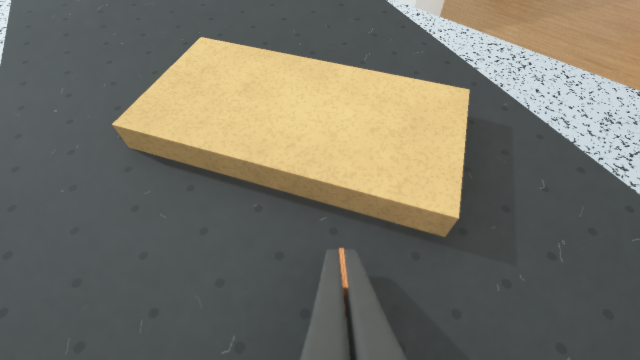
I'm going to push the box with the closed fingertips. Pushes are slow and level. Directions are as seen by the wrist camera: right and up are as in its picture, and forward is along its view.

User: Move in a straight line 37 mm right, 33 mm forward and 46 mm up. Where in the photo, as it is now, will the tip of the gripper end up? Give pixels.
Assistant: [396, 174]

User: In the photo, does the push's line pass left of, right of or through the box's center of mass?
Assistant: Right of it

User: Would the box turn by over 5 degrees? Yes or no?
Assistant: Yes
